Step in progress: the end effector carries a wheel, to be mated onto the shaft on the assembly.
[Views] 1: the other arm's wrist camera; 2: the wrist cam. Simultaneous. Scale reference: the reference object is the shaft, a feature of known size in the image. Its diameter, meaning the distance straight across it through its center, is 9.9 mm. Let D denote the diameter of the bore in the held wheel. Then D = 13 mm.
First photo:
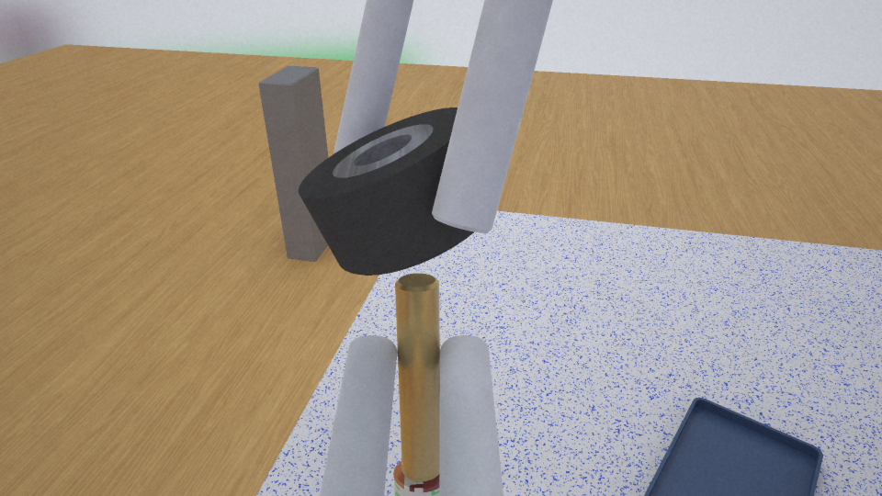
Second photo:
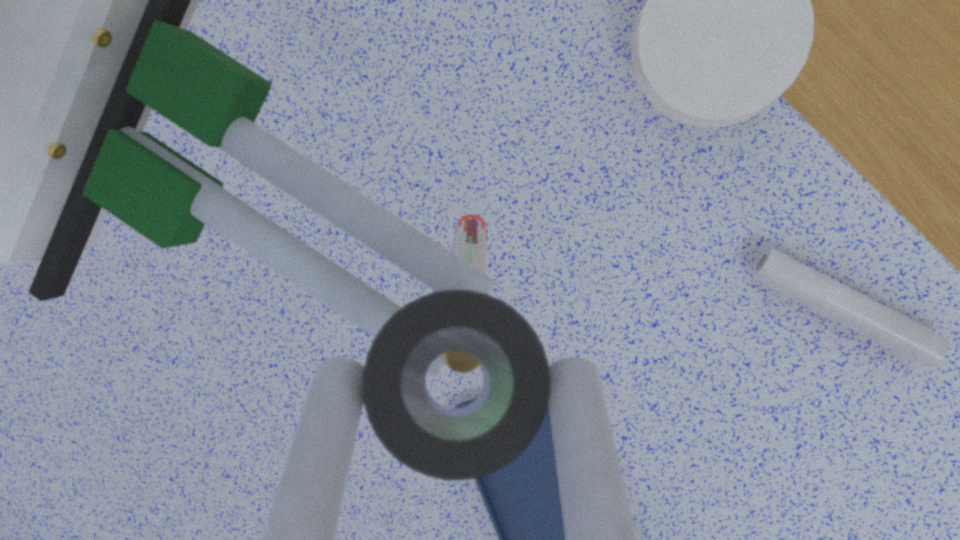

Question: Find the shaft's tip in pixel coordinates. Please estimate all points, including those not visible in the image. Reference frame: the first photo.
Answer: (417, 279)
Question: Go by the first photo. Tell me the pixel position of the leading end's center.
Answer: (418, 225)
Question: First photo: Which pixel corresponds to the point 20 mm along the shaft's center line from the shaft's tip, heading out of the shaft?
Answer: (414, 192)
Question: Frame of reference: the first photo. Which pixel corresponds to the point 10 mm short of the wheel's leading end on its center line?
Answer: (399, 184)
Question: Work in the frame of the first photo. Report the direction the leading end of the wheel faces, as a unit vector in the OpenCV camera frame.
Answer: [0.39, 0.82, 0.42]
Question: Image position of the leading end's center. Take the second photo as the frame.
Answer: (454, 379)
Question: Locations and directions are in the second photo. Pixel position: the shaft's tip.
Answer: (463, 356)
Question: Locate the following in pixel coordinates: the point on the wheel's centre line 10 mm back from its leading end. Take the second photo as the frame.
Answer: (456, 381)
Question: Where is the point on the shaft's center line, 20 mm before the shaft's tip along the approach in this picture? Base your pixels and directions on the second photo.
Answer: (460, 393)
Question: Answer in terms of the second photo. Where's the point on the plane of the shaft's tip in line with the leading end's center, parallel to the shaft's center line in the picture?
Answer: (456, 356)
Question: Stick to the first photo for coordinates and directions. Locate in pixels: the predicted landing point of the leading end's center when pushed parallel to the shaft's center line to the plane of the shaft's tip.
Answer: (419, 282)
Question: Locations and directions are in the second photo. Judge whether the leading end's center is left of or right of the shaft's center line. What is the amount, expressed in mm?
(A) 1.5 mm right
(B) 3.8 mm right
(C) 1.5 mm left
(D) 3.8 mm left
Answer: C
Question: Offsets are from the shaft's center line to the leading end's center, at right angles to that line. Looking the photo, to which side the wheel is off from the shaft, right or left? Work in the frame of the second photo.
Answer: Left
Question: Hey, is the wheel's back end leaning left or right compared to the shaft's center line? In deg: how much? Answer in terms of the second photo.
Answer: 2° right
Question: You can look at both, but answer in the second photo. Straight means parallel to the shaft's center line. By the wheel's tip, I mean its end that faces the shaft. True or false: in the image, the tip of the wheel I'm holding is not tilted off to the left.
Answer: False
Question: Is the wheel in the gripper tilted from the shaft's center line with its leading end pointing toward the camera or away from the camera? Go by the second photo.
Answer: away
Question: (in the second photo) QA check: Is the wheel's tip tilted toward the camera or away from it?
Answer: The tip is tilted 24° away from the camera.
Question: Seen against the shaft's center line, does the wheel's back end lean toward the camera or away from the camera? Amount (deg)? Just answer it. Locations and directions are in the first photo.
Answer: 8° toward
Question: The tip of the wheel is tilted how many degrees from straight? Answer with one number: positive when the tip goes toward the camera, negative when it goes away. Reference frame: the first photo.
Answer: -8°
